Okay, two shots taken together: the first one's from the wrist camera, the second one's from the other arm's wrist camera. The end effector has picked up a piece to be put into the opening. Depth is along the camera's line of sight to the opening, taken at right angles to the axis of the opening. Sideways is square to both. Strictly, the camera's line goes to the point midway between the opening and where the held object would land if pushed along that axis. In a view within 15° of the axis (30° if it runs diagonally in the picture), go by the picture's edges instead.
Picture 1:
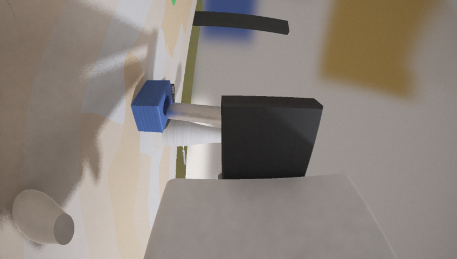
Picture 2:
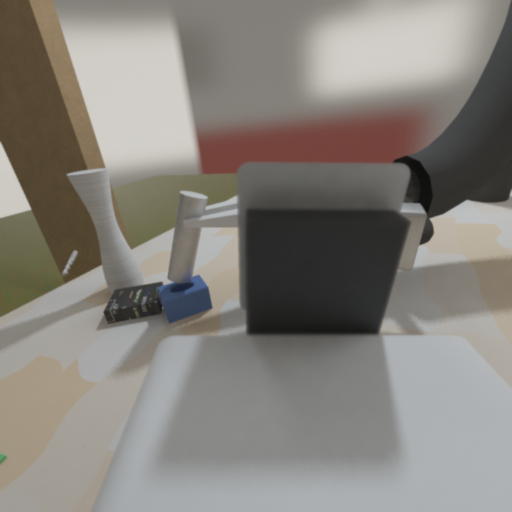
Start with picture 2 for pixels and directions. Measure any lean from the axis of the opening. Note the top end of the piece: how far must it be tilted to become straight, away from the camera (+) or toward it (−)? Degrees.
9°

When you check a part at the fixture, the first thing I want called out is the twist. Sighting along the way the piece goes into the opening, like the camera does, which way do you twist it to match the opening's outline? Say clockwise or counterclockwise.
counterclockwise

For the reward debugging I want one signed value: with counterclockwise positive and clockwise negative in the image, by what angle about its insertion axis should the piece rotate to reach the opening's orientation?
16°

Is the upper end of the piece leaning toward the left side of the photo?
No

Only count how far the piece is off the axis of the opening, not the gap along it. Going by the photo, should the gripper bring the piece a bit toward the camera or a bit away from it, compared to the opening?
A bit toward the camera, 7.0 mm.
